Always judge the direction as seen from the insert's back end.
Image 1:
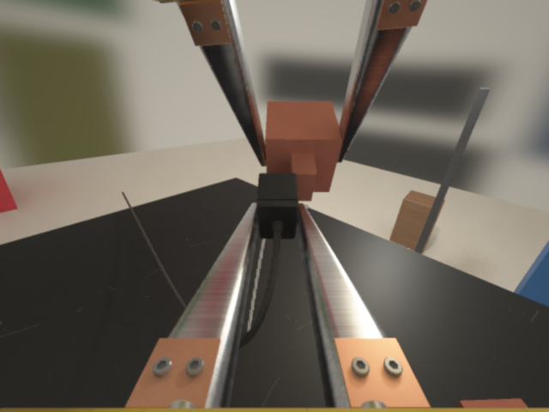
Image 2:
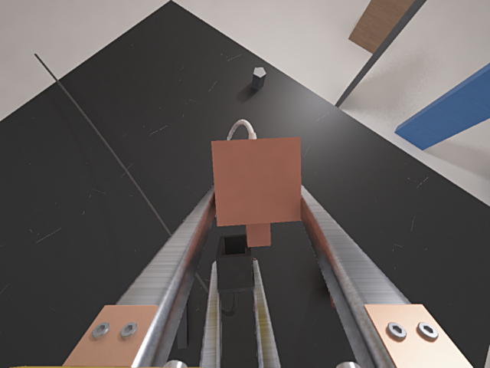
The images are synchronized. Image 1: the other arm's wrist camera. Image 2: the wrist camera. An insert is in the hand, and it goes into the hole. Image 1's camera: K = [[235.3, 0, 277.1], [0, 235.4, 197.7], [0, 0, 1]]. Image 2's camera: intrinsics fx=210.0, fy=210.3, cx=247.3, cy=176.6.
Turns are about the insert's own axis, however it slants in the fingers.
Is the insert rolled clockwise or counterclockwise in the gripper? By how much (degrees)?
Counterclockwise, 5°
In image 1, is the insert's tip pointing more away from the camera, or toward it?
Toward
